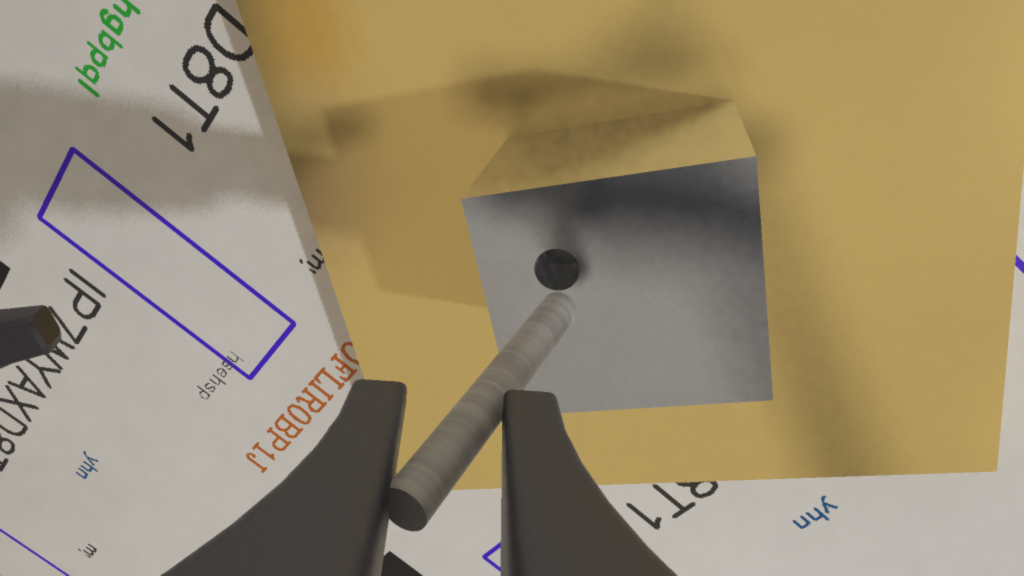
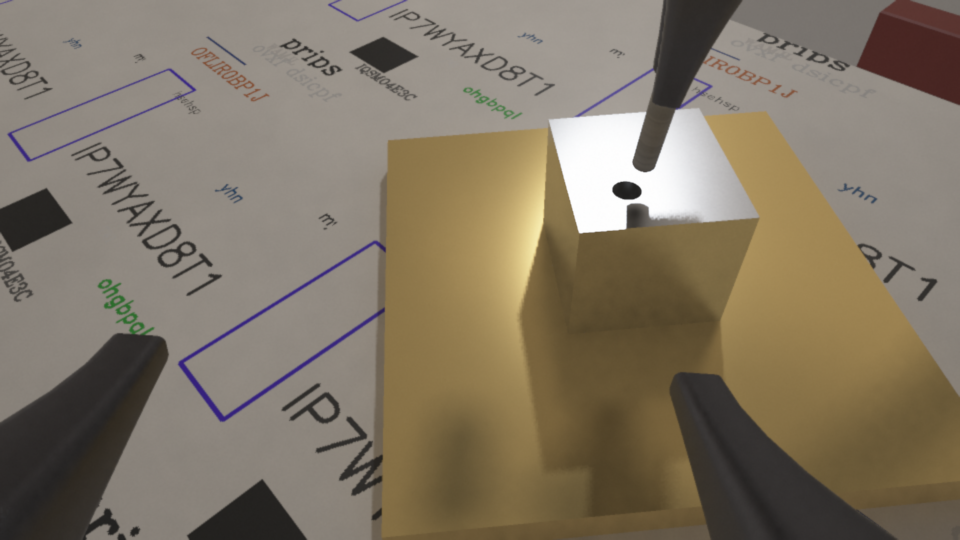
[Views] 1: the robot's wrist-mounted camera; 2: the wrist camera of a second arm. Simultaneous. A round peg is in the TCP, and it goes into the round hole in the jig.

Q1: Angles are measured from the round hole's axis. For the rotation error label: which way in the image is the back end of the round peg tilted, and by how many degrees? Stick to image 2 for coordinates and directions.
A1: Right, 4°
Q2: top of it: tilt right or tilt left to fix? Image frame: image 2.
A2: left
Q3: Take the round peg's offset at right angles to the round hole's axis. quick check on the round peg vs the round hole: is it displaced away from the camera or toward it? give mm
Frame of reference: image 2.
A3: away from the camera, 2.1 mm
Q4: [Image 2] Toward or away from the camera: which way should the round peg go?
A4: Toward the camera
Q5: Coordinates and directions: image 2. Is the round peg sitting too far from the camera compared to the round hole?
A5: Yes
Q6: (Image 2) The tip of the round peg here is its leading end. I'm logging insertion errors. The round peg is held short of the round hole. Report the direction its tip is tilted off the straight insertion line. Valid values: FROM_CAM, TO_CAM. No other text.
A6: FROM_CAM
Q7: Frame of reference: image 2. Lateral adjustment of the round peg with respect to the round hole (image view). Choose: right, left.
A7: Left
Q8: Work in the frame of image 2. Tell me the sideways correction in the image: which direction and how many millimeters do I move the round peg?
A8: Left, 2.9 mm
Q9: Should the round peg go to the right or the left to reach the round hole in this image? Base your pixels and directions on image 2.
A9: The left
